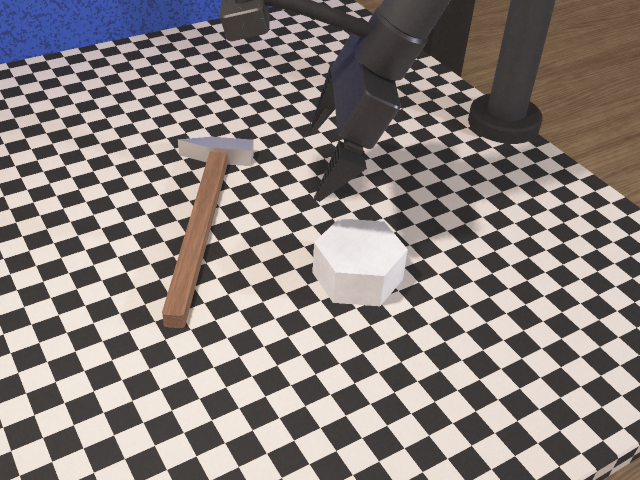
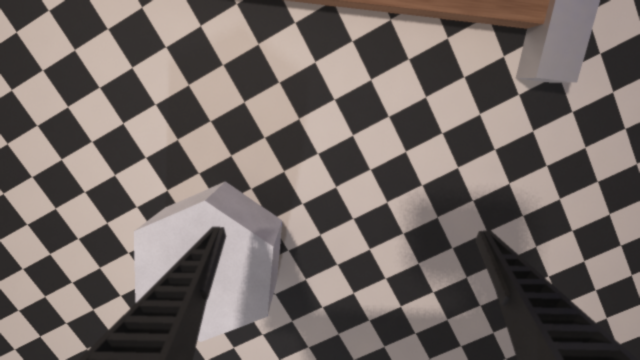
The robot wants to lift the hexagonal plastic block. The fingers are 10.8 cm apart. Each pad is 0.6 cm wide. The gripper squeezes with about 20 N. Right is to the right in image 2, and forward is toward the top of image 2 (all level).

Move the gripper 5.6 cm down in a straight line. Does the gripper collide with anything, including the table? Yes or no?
Yes
